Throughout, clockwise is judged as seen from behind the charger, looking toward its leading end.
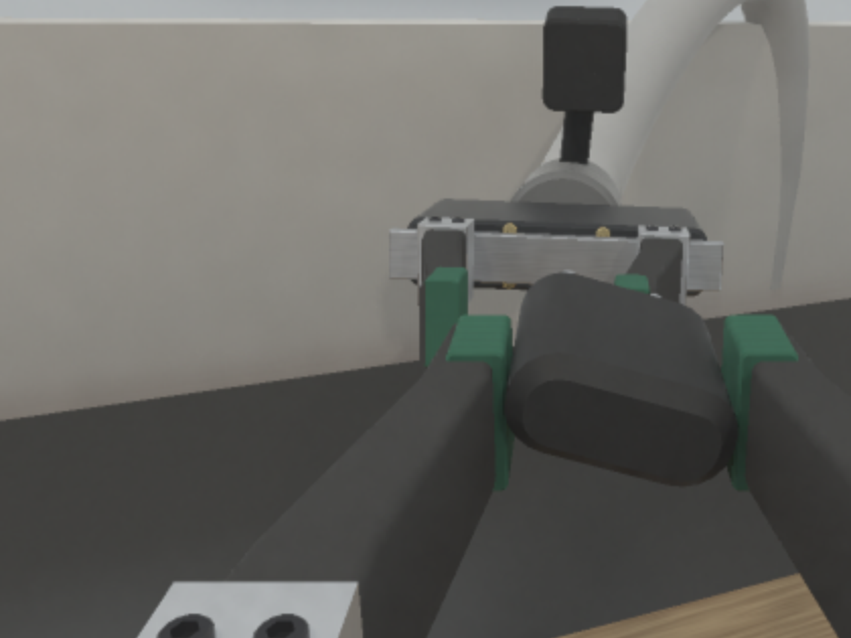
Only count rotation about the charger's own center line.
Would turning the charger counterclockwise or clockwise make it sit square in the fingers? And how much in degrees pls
Counterclockwise, 17°
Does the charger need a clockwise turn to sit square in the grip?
No
